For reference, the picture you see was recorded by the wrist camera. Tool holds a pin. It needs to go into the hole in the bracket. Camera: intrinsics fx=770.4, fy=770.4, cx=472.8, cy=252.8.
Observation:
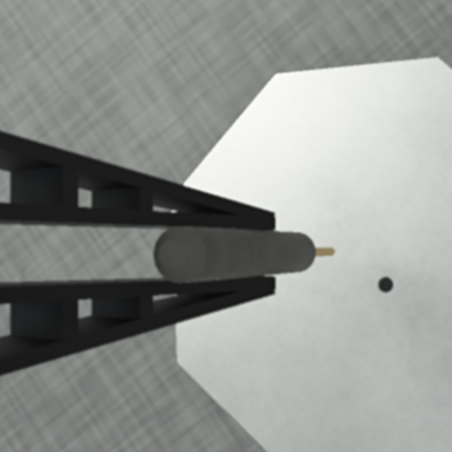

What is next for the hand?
Tilt the pin's back end 4° up in the image, pivoting on its tip. Shift the pin 6 mm down in the image and 10 mm toward the camera. Then guide it straight in.
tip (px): [335, 251]
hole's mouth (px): [385, 284]
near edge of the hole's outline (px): [393, 285]
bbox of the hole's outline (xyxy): [377, 276, 393, 292]
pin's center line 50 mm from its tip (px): [221, 253]
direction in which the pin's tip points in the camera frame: [0.16, -0.01, 0.99]
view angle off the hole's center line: 15°

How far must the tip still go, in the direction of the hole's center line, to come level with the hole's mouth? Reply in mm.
Hard to tell when looking along the axis: about 2 to 21 mm. A side view would settle it.
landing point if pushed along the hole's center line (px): [346, 253]
